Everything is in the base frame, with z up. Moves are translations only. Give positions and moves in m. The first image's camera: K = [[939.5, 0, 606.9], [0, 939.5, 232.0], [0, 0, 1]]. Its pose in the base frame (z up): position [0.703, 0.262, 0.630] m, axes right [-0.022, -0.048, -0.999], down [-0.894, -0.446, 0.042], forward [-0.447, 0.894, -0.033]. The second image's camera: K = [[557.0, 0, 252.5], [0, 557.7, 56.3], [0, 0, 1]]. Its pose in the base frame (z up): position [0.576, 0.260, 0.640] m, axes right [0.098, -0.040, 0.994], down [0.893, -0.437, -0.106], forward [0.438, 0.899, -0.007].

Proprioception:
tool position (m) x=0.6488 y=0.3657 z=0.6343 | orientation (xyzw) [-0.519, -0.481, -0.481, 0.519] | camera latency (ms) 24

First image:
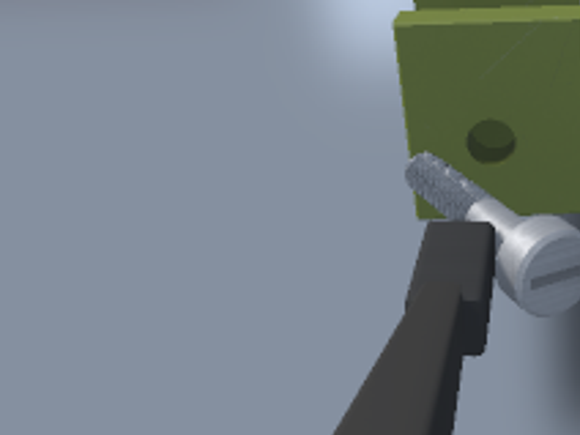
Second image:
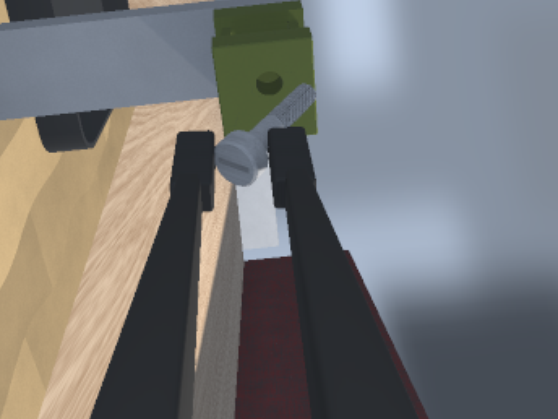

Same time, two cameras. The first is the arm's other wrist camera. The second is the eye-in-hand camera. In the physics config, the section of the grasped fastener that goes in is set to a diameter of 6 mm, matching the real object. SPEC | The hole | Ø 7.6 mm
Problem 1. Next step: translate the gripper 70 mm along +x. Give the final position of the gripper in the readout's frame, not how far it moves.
x=0.7188 y=0.3657 z=0.6343

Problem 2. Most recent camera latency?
24 ms

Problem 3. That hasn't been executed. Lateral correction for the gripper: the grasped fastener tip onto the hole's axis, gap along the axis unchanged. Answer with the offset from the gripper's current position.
x=0.0006 y=0.0000 z=-0.0094
